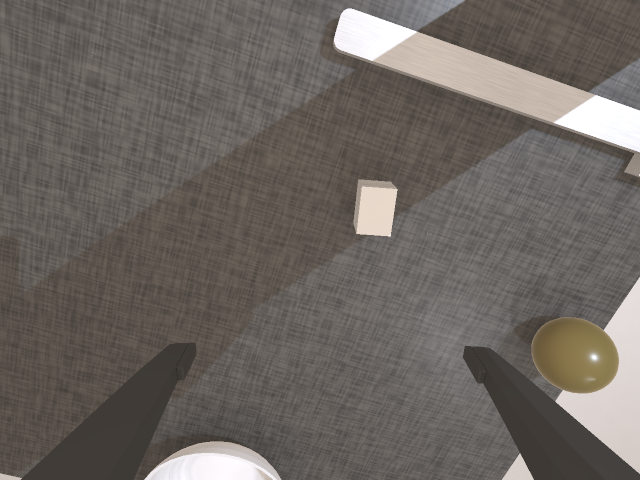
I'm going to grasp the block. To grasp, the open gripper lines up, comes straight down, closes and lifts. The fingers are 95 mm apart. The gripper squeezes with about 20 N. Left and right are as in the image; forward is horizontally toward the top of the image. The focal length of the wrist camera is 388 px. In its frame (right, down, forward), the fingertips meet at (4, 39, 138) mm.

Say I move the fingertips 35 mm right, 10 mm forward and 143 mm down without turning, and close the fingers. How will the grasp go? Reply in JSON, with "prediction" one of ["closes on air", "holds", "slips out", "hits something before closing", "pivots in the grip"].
{"prediction": "holds"}

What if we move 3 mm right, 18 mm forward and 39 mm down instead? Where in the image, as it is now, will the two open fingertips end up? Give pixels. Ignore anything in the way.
(225, 257) and (444, 261)

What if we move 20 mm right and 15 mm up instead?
(245, 376) and (542, 380)

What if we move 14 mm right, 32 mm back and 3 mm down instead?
(243, 413) and (485, 415)

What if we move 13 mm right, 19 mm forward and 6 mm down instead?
(233, 292) and (502, 295)
